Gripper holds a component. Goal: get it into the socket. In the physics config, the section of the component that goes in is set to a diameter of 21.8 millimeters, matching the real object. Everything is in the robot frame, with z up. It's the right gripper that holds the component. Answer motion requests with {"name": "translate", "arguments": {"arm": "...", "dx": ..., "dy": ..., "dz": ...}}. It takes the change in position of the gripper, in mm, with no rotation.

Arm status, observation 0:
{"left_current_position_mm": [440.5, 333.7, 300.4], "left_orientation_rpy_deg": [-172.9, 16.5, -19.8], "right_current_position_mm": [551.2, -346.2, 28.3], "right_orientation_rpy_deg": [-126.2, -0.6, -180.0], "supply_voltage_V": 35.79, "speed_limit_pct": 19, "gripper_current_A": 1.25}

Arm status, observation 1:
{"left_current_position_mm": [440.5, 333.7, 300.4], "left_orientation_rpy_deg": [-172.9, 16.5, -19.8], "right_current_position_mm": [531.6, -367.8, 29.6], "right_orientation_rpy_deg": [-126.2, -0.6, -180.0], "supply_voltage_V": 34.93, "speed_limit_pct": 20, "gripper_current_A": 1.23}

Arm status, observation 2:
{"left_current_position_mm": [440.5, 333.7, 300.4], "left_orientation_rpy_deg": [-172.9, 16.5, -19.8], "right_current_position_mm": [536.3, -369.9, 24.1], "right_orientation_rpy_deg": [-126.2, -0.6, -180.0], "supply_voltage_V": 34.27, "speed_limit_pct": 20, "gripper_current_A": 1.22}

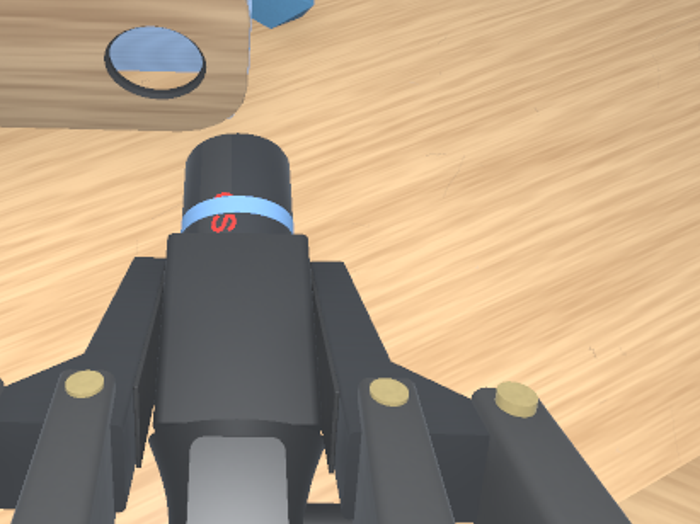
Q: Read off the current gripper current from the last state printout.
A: 1.22 A
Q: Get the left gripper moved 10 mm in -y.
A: {"name": "translate", "arguments": {"arm": "left", "dx": 0.0, "dy": -10.0, "dz": 0.0}}
